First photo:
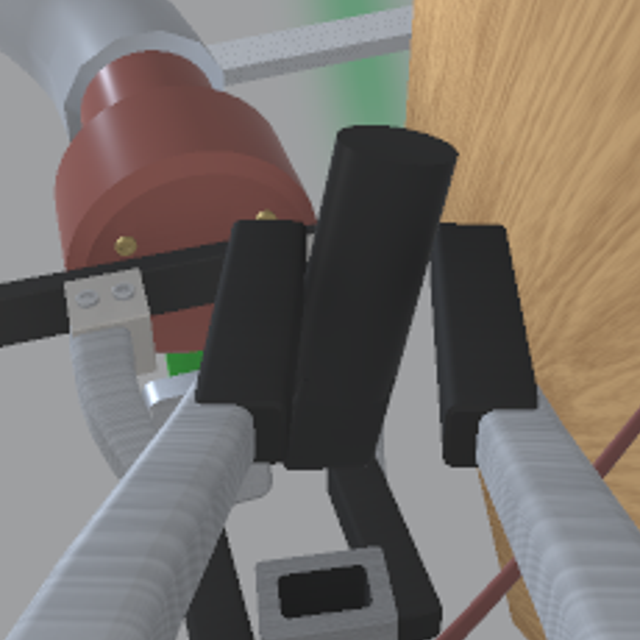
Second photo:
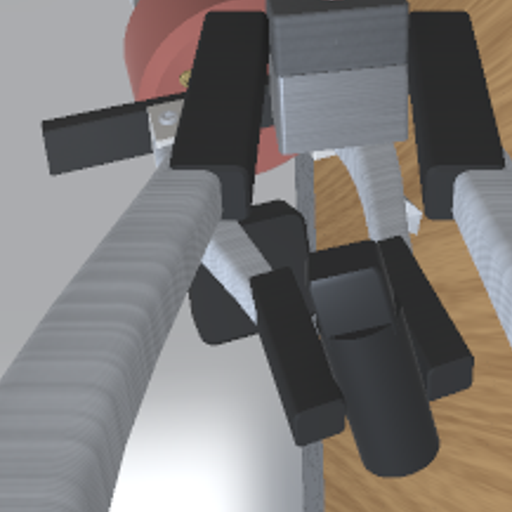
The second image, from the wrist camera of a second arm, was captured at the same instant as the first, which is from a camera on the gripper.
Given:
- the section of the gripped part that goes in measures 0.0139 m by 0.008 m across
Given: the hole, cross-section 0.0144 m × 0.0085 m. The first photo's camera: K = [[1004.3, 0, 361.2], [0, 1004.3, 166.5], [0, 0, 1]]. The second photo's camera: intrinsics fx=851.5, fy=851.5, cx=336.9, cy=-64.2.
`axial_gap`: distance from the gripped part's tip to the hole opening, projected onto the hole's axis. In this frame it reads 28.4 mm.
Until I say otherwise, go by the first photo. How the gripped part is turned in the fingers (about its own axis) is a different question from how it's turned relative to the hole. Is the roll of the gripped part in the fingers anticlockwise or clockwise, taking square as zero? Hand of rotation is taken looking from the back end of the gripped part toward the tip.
anticlockwise

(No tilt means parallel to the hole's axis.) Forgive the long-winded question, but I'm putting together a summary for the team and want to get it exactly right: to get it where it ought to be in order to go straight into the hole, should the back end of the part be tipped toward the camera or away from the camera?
Toward

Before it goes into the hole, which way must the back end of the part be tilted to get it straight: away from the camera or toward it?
The back end must be tilted 2° toward the camera.

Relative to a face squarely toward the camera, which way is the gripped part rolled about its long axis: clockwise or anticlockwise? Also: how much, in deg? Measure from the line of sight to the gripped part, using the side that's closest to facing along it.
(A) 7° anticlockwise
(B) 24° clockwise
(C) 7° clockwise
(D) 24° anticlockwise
D
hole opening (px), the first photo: (324, 591)
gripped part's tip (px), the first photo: (321, 452)
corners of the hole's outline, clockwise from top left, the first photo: (276, 575), (364, 563), (374, 606), (281, 619)
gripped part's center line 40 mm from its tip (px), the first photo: (381, 210)
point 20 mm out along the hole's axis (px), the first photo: (322, 495)
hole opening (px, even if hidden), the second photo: (337, 122)
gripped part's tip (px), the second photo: (341, 259)
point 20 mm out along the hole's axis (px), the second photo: (340, 220)
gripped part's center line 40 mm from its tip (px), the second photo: (390, 415)
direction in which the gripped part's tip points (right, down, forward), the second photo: [-0.24, -0.90, -0.36]
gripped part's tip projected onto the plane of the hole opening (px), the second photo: (337, 122)
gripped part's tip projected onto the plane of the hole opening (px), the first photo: (324, 591)
